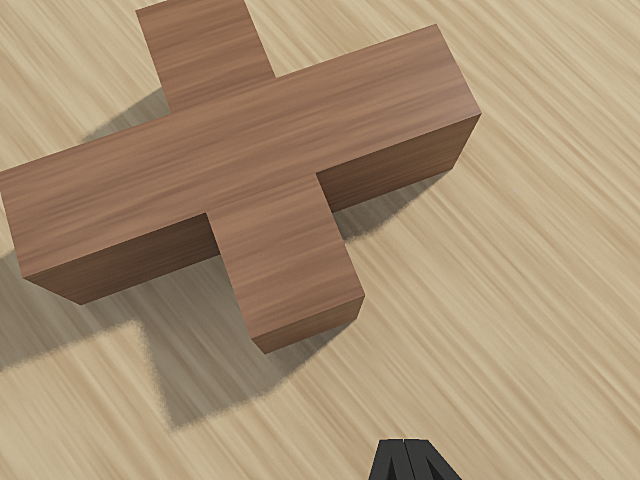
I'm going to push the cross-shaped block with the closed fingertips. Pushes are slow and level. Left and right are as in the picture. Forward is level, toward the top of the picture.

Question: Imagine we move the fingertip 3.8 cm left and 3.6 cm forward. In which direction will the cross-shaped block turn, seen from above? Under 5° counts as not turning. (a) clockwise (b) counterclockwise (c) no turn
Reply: a
